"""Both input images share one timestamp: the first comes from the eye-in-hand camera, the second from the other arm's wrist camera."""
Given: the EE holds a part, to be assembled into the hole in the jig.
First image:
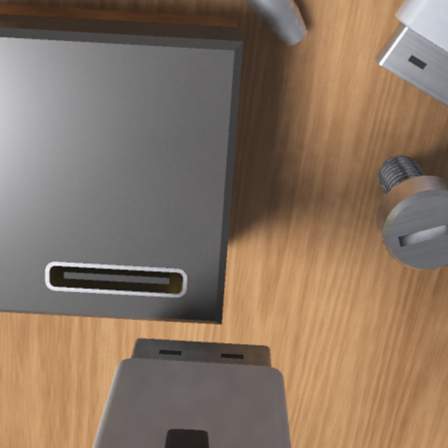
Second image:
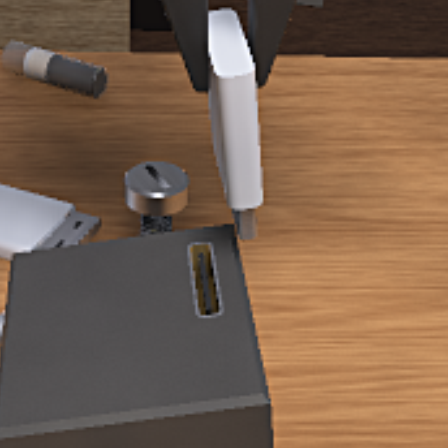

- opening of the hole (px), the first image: [116, 279]
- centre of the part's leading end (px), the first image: [202, 351]
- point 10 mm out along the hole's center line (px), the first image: [110, 300]
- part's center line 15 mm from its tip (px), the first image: [198, 389]
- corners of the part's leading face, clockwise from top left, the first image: [135, 337], [270, 345], [269, 365], [134, 357]
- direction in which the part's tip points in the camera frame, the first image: [0.06, -0.27, 0.96]
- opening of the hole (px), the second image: [204, 277]
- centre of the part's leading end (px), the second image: [239, 206]
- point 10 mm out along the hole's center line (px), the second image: [201, 248]
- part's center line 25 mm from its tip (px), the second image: [233, 130]
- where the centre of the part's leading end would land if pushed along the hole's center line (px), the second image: [241, 227]
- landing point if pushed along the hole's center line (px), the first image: [202, 334]

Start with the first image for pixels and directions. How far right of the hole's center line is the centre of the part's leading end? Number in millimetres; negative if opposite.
+21.3

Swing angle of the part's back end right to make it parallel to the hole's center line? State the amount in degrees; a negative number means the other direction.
+3

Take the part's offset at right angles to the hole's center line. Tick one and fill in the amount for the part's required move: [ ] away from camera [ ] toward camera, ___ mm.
Toward camera, 11.4 mm

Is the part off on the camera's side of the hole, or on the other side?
the other side

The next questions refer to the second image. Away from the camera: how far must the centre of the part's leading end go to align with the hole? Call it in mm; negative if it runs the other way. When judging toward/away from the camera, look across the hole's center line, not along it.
-21.1

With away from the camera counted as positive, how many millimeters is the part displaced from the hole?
21.1 mm

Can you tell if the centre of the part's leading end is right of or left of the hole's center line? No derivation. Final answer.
right

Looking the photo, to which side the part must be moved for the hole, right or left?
Left
